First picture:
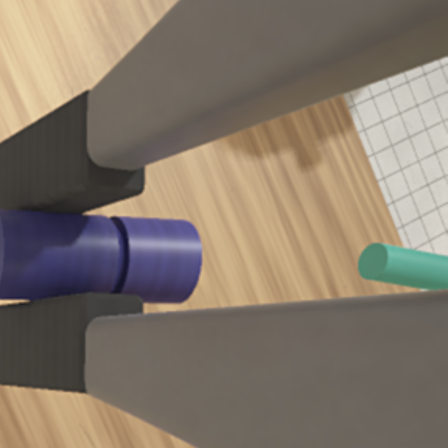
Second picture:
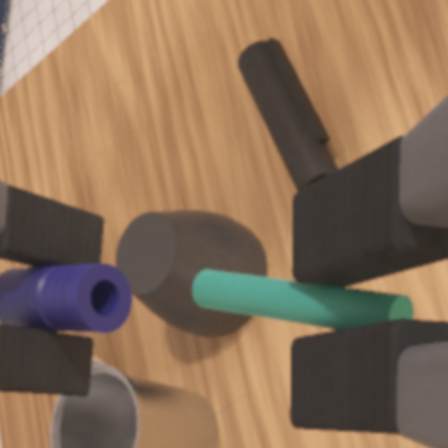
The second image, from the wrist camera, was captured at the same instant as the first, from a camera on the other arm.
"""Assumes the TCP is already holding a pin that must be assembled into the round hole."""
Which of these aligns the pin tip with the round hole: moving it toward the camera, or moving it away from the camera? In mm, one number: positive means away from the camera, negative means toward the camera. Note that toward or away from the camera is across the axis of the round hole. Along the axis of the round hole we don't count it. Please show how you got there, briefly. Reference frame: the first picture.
The first picture: tip at (372, 261), round hole at (178, 262)
The second picture: tip at (206, 288), round hole at (105, 298)
Let g be the gap along the axis, d the offset away from the first picture's camera, and s the offset downward in the first picture
s ≈ -1.1 mm
In the first picture it looks 22.0 mm out along the axis: 0.87 g - 0.5 d = 22.0
In the second picture it looks 11.9 mm out along the axis: 0.61 g + 0.79 d = 11.9
Solving: g = 23.5 mm, d = -3.1 mm
Final answer: +3.1
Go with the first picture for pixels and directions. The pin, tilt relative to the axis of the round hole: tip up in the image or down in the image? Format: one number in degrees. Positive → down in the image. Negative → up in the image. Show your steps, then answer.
Tip at (372, 261)
10 mm back along its center line: (440, 273)
If it were straight, that would be at (441, 264)
The difference has a component of 9.5 px down in the image
At about 8.31 px/mm, that's 9.5 / 8.31 = 1.1 mm
Its tail end leans asin(1.1 / 10) = 6° that way, so its tip points up in the image
Final answer: -6
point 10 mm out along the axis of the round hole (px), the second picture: (151, 298)
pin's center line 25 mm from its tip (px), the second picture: (380, 314)
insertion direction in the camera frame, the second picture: [-0.74, -0.09, 0.67]
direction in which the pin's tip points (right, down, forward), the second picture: [-0.73, -0.20, 0.65]
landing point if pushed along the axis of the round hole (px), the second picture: (86, 290)
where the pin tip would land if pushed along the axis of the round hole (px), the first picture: (194, 253)
